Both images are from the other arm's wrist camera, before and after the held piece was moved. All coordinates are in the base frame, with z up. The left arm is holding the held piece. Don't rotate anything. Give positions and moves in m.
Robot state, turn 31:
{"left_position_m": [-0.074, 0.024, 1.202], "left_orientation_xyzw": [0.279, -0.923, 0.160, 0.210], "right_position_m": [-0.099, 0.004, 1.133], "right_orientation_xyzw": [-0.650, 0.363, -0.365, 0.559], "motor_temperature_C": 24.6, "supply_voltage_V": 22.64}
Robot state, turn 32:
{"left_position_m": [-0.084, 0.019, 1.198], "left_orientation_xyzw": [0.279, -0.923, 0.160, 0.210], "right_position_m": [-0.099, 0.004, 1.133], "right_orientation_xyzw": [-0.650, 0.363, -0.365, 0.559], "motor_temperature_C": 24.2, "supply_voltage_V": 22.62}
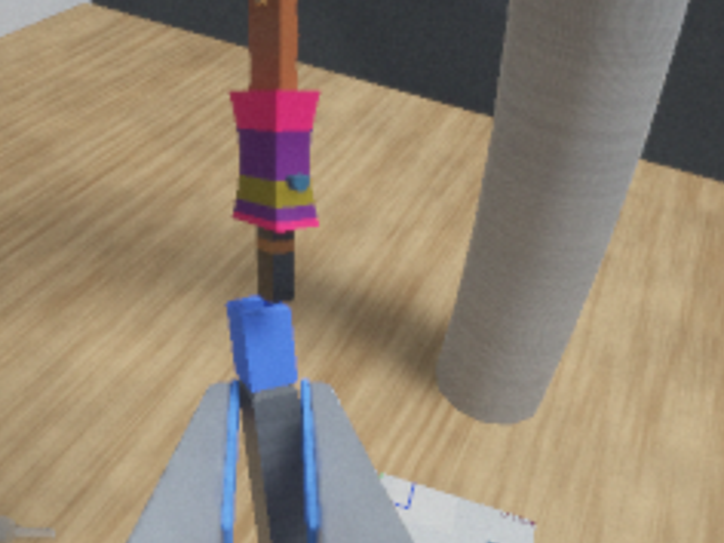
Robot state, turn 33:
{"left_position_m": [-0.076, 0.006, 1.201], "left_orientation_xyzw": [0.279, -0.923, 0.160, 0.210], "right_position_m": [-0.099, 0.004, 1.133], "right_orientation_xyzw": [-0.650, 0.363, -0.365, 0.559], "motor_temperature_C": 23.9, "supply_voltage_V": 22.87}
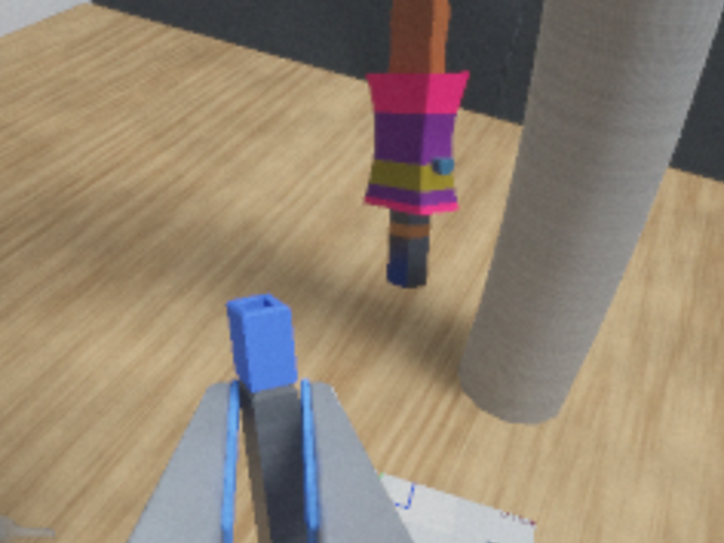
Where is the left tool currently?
[-0.076, 0.006, 1.201]
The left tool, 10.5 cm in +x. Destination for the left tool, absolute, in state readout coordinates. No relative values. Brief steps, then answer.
Now at [-0.076, 0.006, 1.201]
Move by [0.105, 0.000, 0.000]
x: -0.076 + 0.105 = 0.029
y: 0.006 + 0.000 = 0.006
z: 1.201 + 0.000 = 1.201
So: [0.029, 0.006, 1.201]
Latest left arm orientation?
[0.279, -0.923, 0.160, 0.210]
